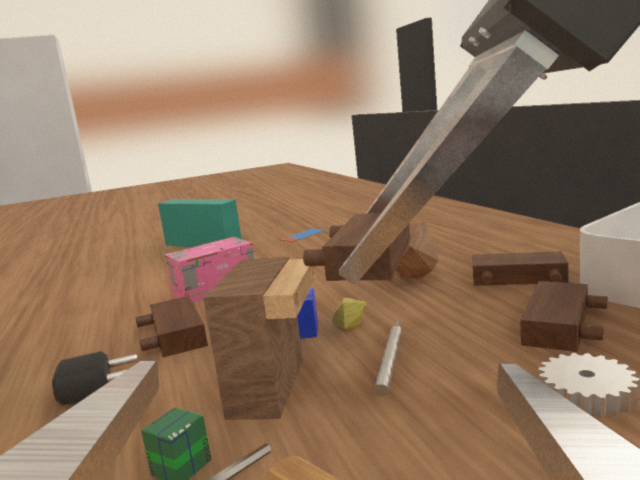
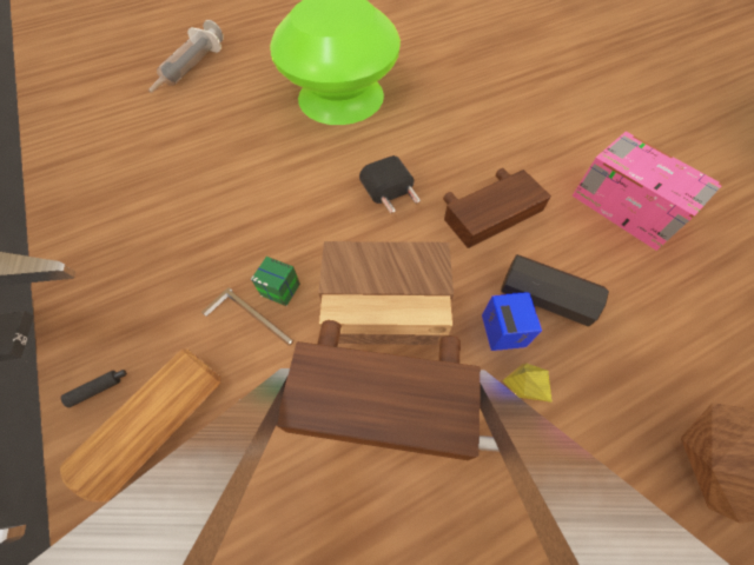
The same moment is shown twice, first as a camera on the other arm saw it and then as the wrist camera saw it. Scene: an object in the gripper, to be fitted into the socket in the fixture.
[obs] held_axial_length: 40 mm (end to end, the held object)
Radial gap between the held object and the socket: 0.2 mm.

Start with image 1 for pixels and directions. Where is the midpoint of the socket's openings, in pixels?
(305, 285)
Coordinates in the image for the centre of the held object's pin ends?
(319, 244)
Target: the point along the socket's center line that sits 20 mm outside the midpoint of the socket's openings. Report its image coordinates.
(345, 282)
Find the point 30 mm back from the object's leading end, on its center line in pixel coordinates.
(380, 242)
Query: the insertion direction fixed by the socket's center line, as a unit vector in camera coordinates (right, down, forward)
[-0.98, 0.07, 0.18]
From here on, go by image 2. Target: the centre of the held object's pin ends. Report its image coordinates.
(390, 330)
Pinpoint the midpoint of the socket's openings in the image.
(385, 329)
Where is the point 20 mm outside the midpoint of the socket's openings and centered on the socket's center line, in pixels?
(385, 375)
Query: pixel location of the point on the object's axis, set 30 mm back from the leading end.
(379, 412)
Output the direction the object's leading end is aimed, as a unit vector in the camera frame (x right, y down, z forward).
[0.14, -0.87, 0.48]
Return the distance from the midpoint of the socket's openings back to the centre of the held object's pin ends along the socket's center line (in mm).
8.7 mm
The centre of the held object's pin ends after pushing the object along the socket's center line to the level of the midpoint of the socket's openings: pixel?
(390, 310)
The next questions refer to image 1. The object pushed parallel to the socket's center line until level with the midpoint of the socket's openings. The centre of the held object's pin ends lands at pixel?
(301, 245)
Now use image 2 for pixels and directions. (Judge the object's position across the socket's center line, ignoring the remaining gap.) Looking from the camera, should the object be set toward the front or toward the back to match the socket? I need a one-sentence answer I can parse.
It should be set toward the back.
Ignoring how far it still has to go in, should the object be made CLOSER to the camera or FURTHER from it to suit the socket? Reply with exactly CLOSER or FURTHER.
FURTHER
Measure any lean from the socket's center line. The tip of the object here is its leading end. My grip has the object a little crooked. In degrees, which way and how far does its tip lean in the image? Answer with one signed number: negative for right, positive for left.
-7°
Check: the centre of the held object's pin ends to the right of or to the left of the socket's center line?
right
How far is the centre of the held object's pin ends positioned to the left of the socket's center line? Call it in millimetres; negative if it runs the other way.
-2.0
